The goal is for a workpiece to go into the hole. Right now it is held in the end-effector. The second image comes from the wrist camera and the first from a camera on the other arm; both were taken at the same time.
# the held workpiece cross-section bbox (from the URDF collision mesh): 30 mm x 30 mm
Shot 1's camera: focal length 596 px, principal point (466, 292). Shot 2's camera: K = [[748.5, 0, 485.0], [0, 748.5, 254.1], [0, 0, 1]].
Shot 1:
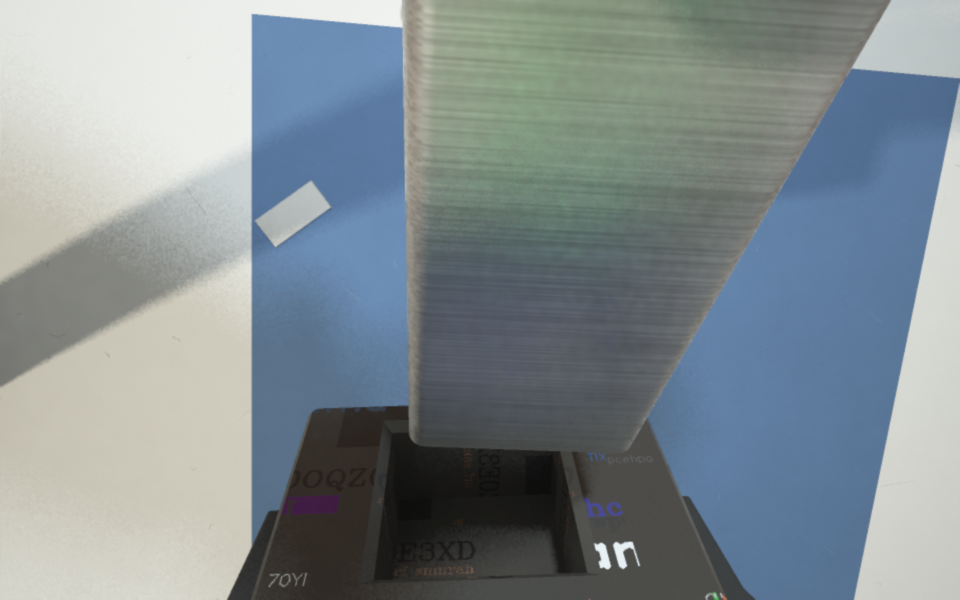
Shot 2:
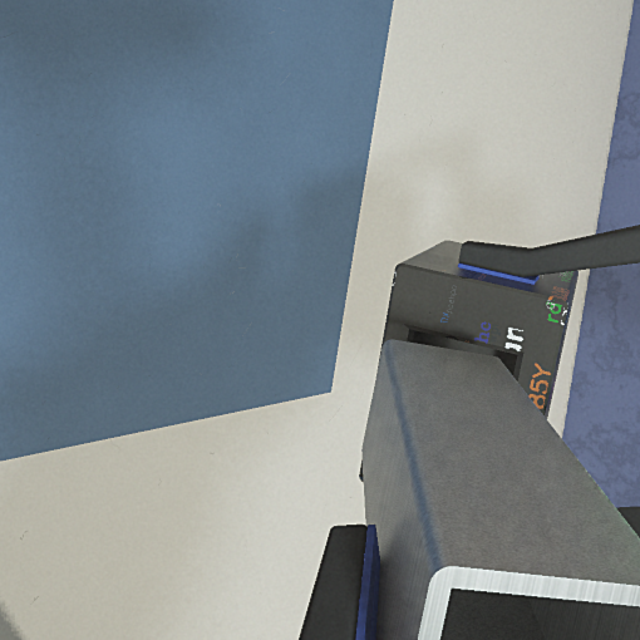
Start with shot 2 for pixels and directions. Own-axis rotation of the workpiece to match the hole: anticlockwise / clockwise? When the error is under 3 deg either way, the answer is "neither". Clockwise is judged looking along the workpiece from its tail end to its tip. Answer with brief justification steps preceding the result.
Across its tip, its midline runs from (371, 397) to (490, 415)
Matched to the hole, that would run from (371, 399) to (491, 414)
So it's rolled about 1° clockwise
Answer: neither

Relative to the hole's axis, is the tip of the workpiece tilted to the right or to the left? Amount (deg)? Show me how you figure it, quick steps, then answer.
Tip at (432, 406)
50 mm back along its center line: (463, 495)
If it were straight, that would be at (364, 498)
The difference has a component of 94.5 px to the right
At about 5.37 px/mm, that's 94.5 / 5.37 = 17.6 mm
Its tail end leans asin(17.6 / 50) = 21° that way, so its tip points to the left
Answer: 21 deg left

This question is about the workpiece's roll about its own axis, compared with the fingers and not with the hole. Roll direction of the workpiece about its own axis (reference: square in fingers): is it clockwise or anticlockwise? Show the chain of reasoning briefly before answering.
Across its tip, its midline runs from (371, 397) to (490, 415)
Square in the fingers, that would run from (370, 413) to (492, 400)
So it's rolled about 15° clockwise
Answer: Clockwise

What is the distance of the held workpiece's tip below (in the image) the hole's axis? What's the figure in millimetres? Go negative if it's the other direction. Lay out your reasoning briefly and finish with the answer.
Tip at (432, 406), hole at (451, 396)
Gap along the axis ≈ 26.6 mm
Pushed straight in, it lands at (455, 375)
Its miss has a component of 21.3 px toward the top of the picture
Scale that way ≈ 3.44 px/mm
Offset = 21.3 / 3.44 = 6.2 mm
Answer: -6.2
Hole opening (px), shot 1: (476, 486)
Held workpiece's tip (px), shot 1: (516, 356)
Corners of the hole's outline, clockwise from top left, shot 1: (391, 426), (555, 420), (588, 565), (372, 573)
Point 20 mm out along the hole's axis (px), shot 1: (474, 392)
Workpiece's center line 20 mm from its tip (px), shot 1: (536, 262)
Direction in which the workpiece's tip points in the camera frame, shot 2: [-0.18, -0.12, 0.98]
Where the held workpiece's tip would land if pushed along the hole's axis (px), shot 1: (513, 485)

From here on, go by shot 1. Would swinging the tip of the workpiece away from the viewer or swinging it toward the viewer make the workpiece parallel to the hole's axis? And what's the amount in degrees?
20 deg toward

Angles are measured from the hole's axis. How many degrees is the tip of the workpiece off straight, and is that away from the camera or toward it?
20°, away from the camera
